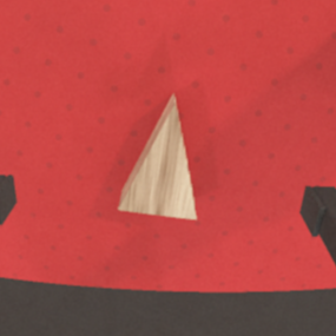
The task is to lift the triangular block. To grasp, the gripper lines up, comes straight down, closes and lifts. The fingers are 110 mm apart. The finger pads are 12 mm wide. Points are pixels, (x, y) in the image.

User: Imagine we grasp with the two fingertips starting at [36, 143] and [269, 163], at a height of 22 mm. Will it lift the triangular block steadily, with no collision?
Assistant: No.
